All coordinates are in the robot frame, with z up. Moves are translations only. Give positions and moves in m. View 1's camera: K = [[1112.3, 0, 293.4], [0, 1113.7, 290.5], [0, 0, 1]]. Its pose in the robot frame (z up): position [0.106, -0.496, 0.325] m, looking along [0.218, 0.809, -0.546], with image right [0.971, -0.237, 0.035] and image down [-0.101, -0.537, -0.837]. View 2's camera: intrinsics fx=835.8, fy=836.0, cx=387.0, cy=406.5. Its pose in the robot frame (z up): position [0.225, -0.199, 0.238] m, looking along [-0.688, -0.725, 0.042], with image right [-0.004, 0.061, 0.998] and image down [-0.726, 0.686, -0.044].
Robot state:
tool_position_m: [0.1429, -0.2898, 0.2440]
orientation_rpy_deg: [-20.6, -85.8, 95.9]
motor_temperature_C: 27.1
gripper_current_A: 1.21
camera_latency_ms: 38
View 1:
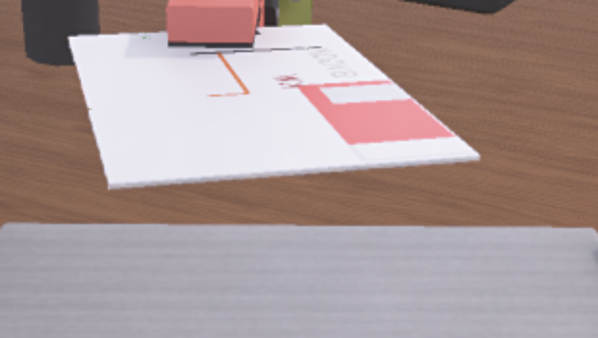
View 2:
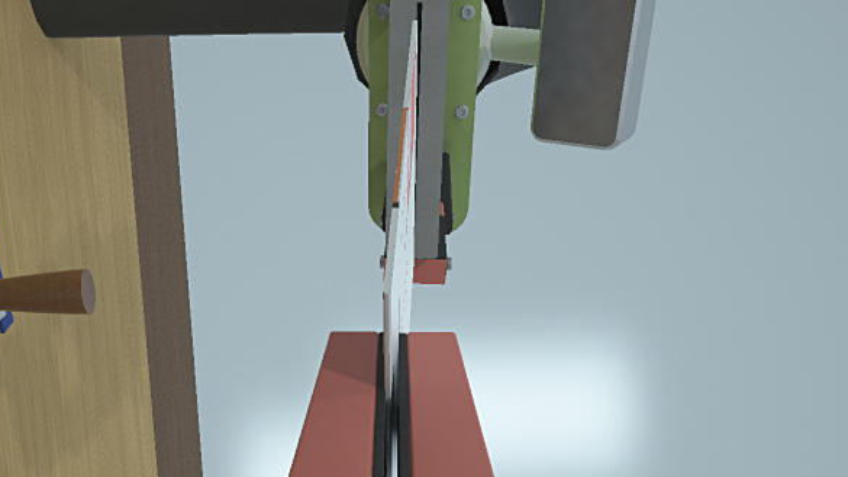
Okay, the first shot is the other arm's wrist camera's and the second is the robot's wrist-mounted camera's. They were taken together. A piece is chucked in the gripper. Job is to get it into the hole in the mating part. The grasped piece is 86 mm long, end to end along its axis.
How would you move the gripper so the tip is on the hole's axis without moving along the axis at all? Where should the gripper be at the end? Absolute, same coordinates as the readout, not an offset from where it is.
[0.1429, -0.2898, 0.2440]
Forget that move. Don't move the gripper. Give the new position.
[0.1429, -0.2898, 0.2440]
